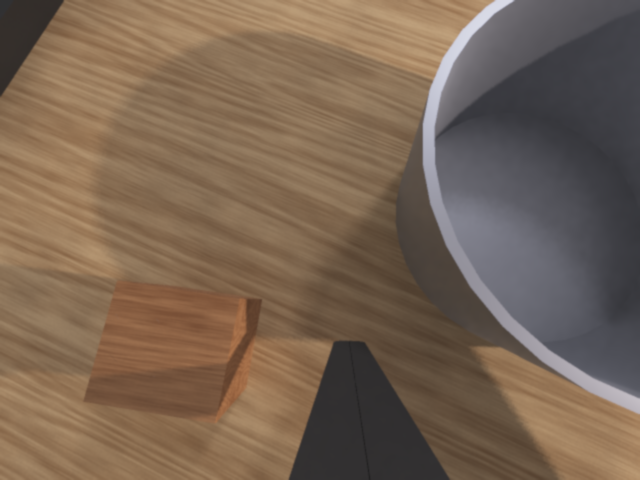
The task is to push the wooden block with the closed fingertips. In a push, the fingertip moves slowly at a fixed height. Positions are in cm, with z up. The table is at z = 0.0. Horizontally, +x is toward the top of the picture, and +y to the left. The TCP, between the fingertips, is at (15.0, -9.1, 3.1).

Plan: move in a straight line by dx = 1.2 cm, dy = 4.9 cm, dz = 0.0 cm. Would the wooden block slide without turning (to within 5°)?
No.

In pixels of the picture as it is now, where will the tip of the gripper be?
(222, 315)

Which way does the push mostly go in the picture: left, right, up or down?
left

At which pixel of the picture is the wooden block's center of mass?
(189, 340)

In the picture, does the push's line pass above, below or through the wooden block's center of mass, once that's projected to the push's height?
Above it

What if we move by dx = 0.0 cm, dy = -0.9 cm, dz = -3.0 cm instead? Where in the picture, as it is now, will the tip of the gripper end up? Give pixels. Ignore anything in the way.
(361, 337)

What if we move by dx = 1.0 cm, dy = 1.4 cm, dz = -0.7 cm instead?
(311, 319)

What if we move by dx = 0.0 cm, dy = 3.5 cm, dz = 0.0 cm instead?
(256, 347)

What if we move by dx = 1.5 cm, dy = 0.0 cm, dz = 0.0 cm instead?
(347, 307)
